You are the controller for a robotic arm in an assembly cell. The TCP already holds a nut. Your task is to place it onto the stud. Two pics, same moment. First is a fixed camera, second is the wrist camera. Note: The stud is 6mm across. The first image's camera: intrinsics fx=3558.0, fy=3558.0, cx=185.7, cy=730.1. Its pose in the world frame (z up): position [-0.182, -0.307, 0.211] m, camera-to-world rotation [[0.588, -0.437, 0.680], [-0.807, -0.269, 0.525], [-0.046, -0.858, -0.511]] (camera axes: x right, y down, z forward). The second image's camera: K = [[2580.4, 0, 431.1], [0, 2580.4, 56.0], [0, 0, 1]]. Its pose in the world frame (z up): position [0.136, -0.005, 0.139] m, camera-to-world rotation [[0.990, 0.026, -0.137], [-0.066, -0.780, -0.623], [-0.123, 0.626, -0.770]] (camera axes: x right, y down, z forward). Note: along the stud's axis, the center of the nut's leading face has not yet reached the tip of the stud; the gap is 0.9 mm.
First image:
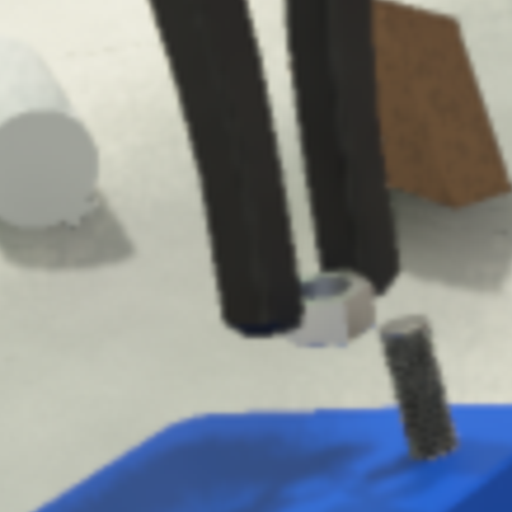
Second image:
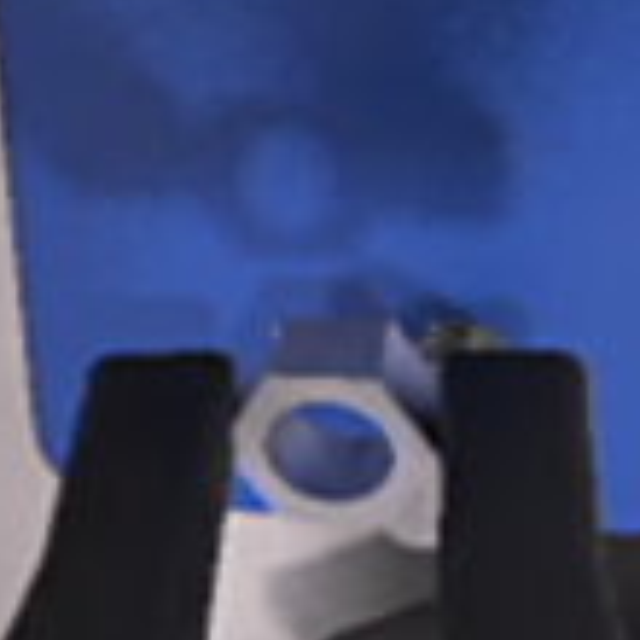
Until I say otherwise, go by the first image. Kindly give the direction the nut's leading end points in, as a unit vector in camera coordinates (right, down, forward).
[0.14, 0.88, 0.45]
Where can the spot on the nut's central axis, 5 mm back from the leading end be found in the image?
[321, 288]
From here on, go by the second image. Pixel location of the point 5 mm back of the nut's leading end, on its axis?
[329, 451]
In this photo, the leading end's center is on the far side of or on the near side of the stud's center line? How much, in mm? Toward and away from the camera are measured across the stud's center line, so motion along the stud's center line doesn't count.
6.2 mm to the near side
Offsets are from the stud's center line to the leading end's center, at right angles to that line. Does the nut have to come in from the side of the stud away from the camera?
No
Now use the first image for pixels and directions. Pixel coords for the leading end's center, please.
[327, 331]
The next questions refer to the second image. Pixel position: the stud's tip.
[423, 504]
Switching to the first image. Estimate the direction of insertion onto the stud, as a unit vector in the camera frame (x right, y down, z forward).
[0.26, 0.90, 0.35]
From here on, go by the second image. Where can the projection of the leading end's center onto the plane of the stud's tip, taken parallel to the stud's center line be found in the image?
[347, 379]
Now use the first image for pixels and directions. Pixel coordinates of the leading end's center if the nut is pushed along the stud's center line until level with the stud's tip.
[329, 338]
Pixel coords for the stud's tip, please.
[402, 323]
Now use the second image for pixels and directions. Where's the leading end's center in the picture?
[344, 387]
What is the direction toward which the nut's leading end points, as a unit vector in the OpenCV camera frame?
[0.13, -0.53, 0.84]
